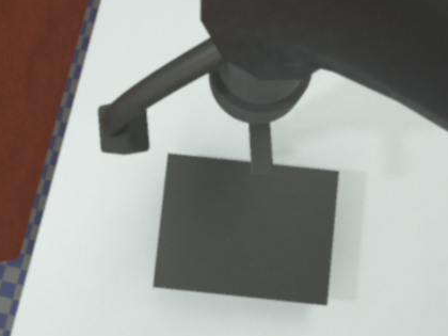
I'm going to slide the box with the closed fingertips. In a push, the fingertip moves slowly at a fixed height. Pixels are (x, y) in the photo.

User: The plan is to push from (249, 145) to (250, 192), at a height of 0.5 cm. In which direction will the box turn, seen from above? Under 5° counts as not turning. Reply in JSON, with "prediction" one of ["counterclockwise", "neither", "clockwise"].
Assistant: {"prediction": "neither"}
